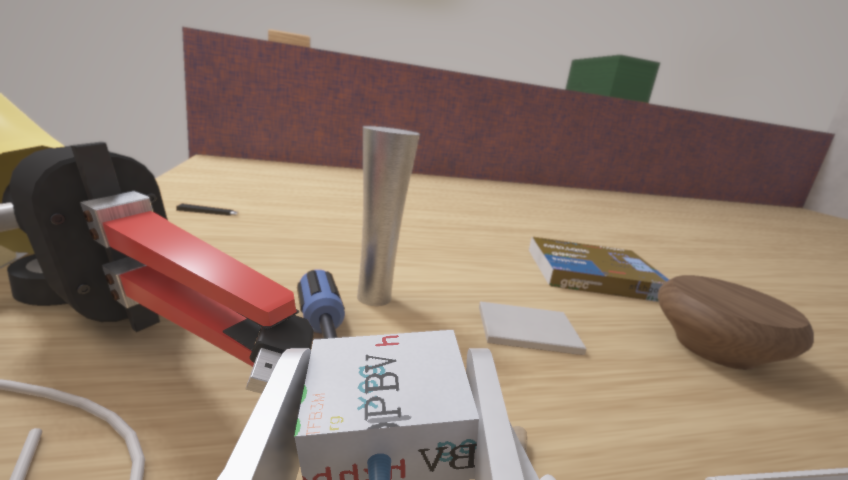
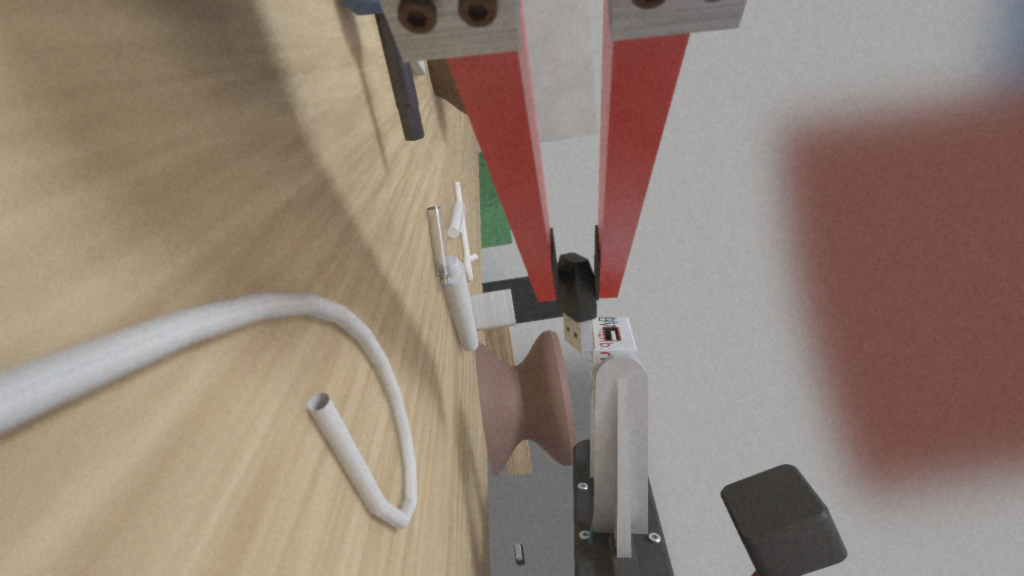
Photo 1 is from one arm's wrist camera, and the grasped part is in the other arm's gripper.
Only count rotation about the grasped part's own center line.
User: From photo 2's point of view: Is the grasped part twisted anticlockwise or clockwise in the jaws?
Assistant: Anticlockwise

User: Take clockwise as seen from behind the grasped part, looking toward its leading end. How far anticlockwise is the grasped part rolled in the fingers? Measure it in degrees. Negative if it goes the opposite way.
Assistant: +28
